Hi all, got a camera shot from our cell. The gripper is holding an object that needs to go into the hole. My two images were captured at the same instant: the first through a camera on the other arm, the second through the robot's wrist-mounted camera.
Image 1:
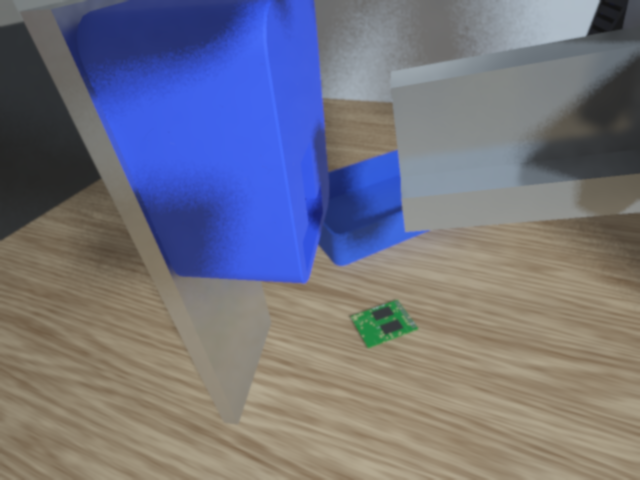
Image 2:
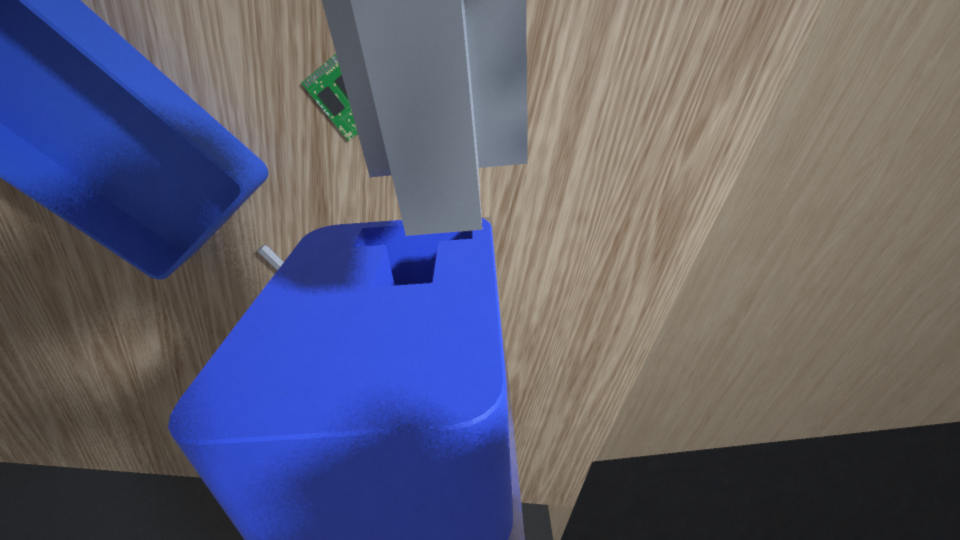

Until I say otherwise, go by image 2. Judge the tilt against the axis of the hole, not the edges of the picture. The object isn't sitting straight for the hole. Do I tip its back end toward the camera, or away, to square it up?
Away
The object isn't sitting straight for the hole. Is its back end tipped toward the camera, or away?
Toward
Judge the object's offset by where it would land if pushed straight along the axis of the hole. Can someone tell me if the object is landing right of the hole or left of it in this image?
It's landing right of it.
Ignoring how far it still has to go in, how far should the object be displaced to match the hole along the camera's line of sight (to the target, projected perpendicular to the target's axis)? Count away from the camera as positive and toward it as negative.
+36.0 mm
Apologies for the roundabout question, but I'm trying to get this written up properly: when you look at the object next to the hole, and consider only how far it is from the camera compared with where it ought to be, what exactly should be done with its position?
Move it farther from the camera
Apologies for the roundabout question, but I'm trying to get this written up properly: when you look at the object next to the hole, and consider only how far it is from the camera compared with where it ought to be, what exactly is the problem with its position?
It's too close to the camera
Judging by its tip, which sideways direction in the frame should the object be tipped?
Left
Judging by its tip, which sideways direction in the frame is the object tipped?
Right
